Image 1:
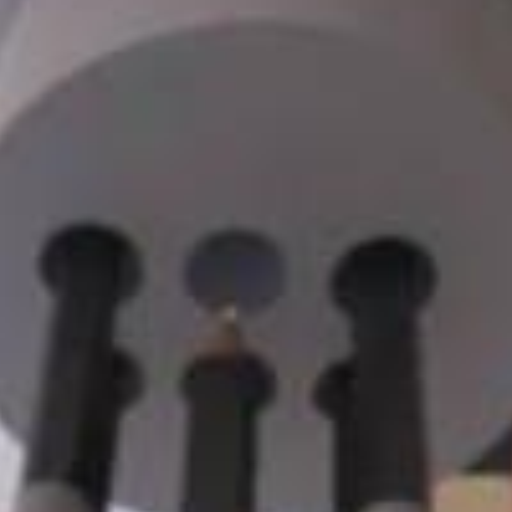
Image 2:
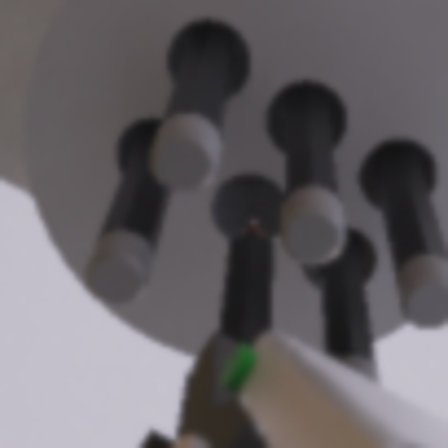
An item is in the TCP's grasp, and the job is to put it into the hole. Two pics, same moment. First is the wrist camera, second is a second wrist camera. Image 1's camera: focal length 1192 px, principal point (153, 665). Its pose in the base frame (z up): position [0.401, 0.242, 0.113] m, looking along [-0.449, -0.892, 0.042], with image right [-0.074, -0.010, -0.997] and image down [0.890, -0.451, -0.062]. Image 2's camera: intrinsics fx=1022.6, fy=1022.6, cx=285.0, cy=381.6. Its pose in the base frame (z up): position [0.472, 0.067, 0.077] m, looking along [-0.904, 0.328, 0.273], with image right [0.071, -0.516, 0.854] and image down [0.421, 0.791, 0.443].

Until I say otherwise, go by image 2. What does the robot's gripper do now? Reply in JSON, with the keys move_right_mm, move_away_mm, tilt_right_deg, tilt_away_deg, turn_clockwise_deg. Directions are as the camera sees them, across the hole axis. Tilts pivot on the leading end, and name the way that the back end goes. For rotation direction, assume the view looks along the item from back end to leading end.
{"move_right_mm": -0.9, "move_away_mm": 0.2, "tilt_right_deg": 0, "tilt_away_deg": 0, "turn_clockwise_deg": 0}
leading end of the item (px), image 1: (229, 309)
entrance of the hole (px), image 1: (236, 275)
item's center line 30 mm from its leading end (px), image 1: (220, 459)
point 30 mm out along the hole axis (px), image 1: (228, 418)
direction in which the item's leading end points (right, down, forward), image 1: [0.07, -0.82, 0.57]
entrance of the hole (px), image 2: (250, 210)
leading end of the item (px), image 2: (253, 223)
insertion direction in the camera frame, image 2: [0.00, -0.52, 0.85]
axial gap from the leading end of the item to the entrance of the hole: 7.1 mm
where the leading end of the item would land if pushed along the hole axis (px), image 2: (254, 209)
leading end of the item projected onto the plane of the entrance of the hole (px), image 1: (231, 278)
